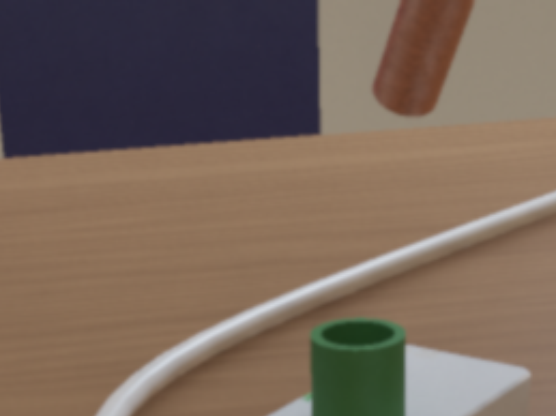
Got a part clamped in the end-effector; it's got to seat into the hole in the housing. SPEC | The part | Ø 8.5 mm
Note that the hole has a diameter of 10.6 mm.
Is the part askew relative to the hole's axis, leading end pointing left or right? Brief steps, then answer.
Leading end at (404, 94)
10 mm back along its center line: (427, 30)
If it were straight, that would be at (405, 12)
The difference has a component of 21.1 px right
At about 8.22 px/mm, that's 21.1 / 8.22 = 2.6 mm
Its tail end leans asin(2.6 / 10) = 15° that way, so its leading end points left
Final answer: Left
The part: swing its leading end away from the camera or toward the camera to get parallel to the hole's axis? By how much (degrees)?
Toward, 29 degrees
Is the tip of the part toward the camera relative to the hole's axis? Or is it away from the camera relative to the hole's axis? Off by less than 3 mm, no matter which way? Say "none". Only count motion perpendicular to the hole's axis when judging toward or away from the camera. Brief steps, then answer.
Leading end at (404, 94), hole at (357, 333)
Gap along the axis ≈ 34.9 mm
Pushed straight in, it lands at (402, 352)
Its miss has a component of 19.4 px toward the camera
Scale that way ≈ 2.44 px/mm
Offset = 19.4 / 2.44 = 8.0 mm
Final answer: Toward
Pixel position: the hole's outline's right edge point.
(394, 332)
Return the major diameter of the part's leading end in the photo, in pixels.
67 px
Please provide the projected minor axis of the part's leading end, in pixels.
43 px
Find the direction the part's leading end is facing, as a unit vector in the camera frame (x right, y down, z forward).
[-0.16, 0.55, 0.82]
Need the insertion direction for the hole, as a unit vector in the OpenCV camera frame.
[0.05, 0.90, 0.44]
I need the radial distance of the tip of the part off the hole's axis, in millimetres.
10.1 mm
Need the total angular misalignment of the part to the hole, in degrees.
32 degrees
